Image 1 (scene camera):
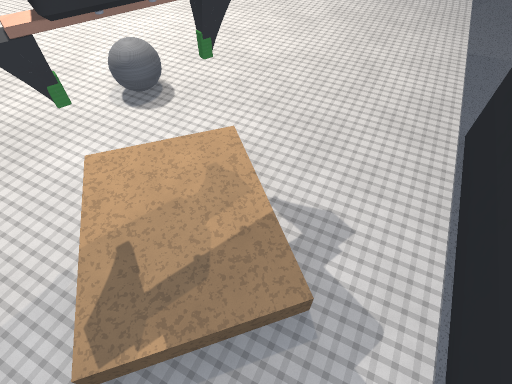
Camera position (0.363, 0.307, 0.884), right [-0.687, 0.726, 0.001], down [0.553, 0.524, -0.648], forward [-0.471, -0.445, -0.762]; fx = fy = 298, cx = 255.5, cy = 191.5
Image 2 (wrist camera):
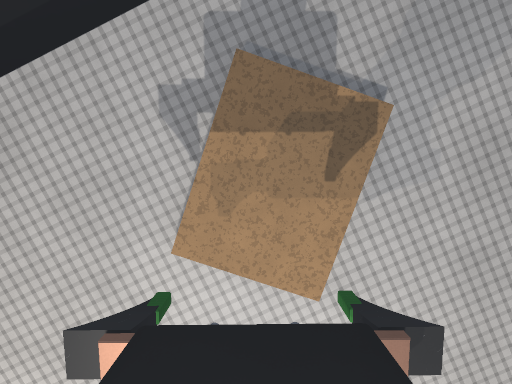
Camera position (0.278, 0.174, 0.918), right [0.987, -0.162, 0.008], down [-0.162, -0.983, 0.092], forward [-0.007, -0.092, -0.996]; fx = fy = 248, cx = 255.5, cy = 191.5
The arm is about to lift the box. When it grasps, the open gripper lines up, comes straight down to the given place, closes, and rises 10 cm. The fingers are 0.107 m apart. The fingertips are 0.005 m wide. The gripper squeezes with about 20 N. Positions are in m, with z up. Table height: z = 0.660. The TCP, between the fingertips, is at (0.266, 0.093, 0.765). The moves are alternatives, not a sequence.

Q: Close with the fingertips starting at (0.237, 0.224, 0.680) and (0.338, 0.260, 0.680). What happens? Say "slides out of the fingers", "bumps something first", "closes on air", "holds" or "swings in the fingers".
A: slides out of the fingers

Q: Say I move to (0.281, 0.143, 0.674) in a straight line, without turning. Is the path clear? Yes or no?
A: No
